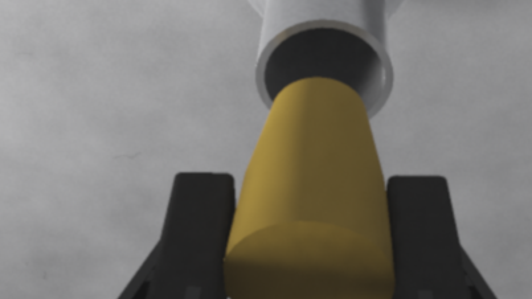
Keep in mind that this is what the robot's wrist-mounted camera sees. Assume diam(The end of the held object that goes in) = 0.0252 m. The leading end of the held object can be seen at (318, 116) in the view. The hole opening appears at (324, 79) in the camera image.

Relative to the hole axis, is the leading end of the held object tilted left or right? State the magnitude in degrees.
right, 1°
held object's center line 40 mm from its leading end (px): (308, 273)
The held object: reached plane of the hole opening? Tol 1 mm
no
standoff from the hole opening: 13 mm
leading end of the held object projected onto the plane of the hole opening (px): (319, 80)
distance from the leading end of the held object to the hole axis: 1 mm
